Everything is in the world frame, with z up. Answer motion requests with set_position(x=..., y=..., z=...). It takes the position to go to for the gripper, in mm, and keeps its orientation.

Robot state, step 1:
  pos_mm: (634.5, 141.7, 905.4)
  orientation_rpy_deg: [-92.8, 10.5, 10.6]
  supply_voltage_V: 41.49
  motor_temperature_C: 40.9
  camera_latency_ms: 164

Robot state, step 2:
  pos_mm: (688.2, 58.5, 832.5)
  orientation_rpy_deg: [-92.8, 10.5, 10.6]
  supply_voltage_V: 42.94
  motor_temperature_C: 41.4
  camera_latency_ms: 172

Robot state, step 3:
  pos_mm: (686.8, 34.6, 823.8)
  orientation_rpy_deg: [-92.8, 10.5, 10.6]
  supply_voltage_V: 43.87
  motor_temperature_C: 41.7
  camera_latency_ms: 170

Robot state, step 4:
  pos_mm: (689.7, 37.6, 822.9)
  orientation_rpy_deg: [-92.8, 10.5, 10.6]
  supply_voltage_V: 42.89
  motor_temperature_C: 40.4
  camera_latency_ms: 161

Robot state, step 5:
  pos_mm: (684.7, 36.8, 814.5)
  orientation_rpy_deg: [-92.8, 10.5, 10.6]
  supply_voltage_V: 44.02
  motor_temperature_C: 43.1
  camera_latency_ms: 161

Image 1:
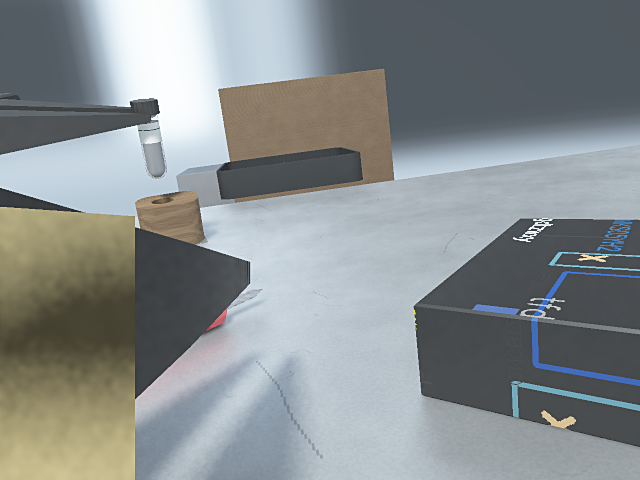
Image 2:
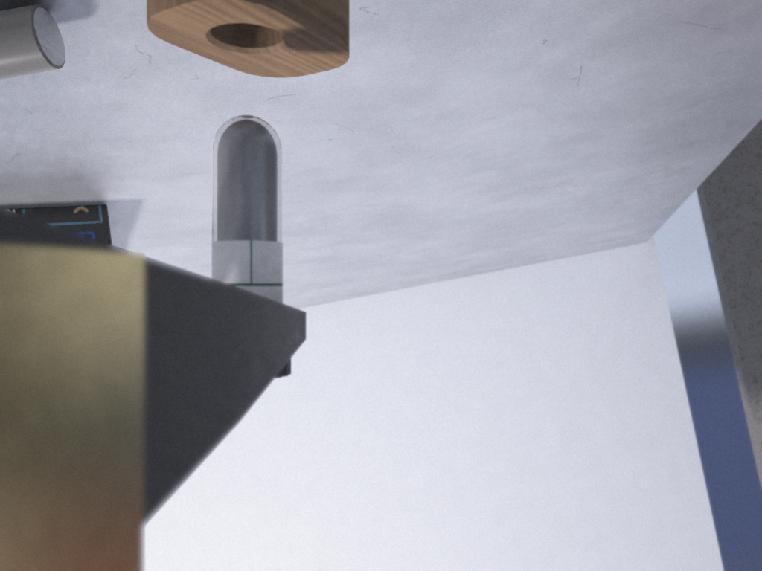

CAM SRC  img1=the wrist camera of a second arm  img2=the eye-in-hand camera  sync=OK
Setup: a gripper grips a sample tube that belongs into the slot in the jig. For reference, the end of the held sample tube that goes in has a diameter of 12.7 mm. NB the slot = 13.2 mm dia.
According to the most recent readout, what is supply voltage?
44.02 V
